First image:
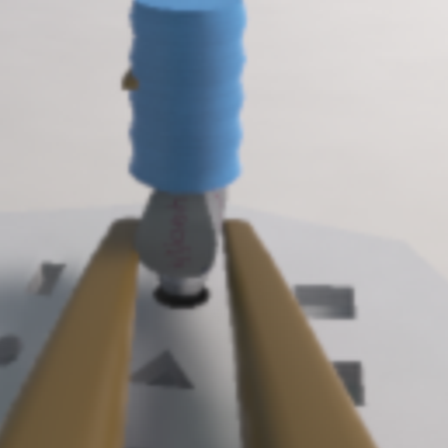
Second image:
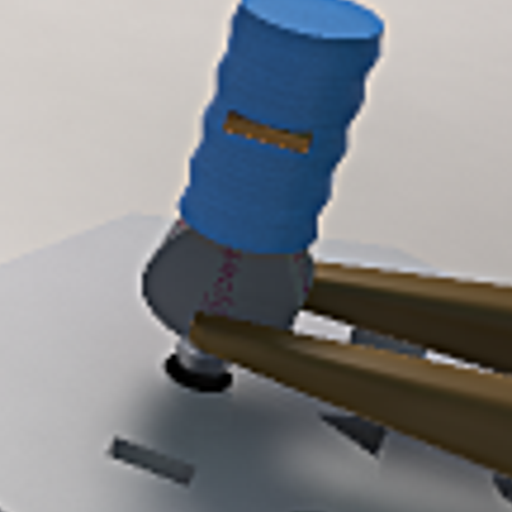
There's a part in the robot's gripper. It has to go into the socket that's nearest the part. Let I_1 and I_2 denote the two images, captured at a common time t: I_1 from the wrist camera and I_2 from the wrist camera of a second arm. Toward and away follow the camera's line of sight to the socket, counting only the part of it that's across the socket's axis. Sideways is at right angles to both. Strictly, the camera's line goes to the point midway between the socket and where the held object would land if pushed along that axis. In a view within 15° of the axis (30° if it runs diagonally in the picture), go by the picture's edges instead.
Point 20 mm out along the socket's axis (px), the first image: (183,213)
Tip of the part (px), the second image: (201,361)
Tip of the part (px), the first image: (182,285)
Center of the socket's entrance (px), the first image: (181,294)
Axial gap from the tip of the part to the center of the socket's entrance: 2 mm
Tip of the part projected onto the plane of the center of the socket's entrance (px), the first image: (181,294)
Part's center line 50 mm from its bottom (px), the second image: (287,91)
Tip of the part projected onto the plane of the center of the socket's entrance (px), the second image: (198,372)
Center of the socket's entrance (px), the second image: (198,372)
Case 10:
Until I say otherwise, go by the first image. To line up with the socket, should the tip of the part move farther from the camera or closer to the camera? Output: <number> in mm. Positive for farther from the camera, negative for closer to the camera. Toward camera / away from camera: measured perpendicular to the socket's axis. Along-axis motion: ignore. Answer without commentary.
0
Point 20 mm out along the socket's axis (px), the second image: (229,272)
